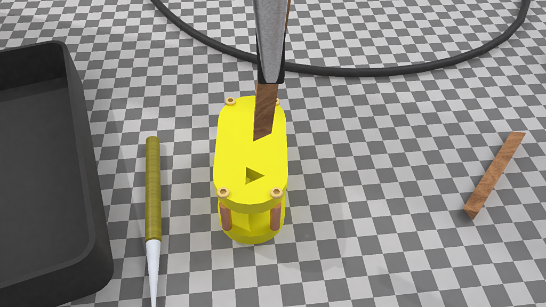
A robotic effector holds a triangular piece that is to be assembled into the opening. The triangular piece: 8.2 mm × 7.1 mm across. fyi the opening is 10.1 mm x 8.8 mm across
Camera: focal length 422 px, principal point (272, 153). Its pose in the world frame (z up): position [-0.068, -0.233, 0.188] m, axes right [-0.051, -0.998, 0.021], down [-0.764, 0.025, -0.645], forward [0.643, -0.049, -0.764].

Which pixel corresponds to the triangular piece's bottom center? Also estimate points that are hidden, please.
(259, 133)
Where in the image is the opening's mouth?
(252, 175)
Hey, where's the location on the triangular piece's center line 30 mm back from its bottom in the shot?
(264, 84)
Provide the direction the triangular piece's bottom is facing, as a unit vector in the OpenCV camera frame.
[-0.08, 0.49, 0.87]
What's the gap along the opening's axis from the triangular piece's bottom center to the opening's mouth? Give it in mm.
31 mm
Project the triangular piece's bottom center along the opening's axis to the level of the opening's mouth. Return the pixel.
(259, 181)
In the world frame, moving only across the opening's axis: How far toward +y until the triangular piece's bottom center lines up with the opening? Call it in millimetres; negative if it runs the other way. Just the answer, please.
3
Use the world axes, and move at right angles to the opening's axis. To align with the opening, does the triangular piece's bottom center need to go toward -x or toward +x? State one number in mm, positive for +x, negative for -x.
3
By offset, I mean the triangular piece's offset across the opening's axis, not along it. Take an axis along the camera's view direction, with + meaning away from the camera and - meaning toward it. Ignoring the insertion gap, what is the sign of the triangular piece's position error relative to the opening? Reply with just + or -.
-
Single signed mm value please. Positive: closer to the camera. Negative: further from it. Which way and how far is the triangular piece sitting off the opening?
3
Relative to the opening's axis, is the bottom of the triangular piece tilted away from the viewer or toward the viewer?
Away
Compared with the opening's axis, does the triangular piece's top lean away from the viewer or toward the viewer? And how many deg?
Toward, 11 degrees
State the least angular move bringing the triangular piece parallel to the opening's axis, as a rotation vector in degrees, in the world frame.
[-3, 11, 0]
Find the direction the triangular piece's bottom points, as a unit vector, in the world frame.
[0.19, 0.05, -0.98]
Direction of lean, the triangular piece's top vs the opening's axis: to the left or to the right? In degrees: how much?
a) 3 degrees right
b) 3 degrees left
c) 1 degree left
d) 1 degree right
a
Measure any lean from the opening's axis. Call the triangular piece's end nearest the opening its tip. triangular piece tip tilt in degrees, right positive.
-3
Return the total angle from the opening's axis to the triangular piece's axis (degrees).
11 degrees
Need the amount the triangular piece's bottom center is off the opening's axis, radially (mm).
5 mm
